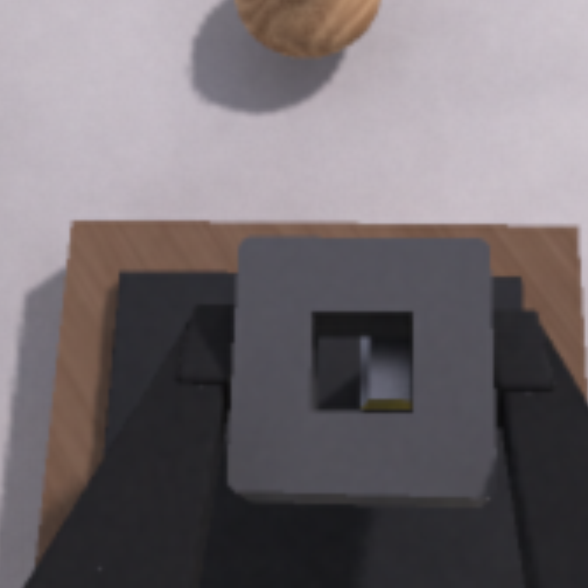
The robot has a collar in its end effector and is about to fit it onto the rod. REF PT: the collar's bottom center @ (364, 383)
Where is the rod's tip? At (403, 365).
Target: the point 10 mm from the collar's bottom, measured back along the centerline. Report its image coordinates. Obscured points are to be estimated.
(362, 368)
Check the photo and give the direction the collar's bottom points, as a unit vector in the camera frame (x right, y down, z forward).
[0.09, 0.34, 0.94]
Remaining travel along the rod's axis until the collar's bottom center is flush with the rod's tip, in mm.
Can't tell exactly from nearly end-on: roughly 0 to 11 mm. A look from the side would settle it.
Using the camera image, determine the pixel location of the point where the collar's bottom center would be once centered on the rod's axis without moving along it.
(403, 364)
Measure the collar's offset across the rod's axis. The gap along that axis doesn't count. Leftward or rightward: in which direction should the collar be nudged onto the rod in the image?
Rightward
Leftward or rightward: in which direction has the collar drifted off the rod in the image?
Leftward
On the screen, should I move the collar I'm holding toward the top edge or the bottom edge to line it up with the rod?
top
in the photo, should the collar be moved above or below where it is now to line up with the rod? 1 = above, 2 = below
1
